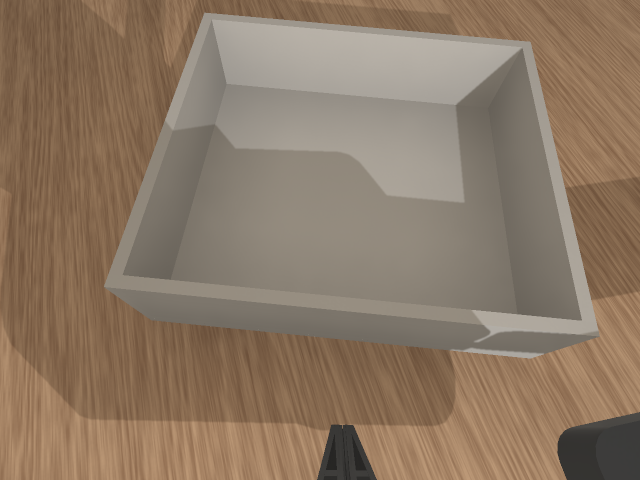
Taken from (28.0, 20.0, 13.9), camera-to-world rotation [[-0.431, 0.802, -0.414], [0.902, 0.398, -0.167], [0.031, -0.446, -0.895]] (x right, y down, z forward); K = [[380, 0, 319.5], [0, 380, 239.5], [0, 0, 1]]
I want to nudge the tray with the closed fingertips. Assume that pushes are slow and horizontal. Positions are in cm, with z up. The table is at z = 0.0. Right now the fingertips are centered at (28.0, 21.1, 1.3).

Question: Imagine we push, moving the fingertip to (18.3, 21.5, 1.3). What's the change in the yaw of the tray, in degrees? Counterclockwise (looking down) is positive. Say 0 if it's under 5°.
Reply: 31

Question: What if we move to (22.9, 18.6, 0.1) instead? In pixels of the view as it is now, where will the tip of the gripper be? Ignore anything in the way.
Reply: (332, 277)

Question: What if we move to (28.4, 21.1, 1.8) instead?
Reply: (336, 463)

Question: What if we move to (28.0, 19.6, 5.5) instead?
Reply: (287, 418)

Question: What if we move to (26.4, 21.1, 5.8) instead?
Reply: (390, 374)
